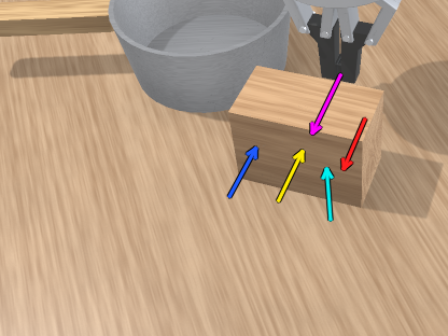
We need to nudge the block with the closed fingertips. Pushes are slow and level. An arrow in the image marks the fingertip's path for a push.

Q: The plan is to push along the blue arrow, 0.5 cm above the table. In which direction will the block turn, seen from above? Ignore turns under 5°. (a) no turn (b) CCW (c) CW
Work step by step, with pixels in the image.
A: The push goes from [229, 196] to [255, 148].
In the image, it goes mostly up.
The center of mass is at [308, 136]. Projected to the push's height, it's at [310, 162].
The push's line passes left of the center of mass.
Pushing up, left of the center of mass, turns it clockwise.
Answer: c
